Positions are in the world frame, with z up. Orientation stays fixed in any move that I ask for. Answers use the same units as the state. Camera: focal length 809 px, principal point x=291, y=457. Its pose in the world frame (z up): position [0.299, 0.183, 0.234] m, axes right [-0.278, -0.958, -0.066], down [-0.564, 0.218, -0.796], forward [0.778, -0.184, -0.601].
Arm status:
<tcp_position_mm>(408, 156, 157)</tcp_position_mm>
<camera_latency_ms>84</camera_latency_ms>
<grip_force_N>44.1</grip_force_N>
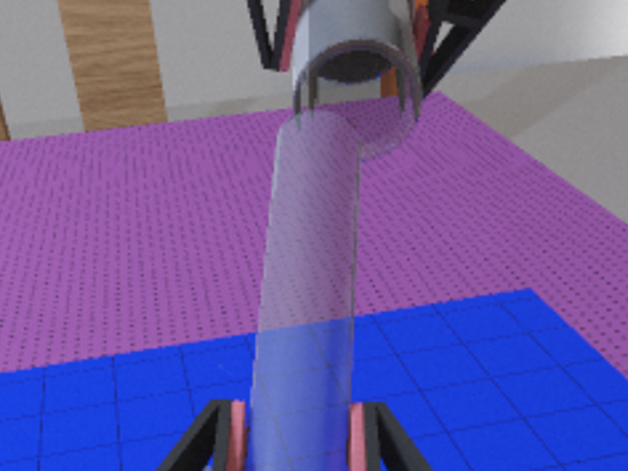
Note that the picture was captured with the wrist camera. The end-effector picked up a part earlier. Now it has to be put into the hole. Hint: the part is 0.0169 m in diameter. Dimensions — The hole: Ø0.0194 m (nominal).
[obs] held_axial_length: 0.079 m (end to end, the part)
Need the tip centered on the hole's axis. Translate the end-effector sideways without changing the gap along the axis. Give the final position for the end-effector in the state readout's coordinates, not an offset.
(404, 149, 162)
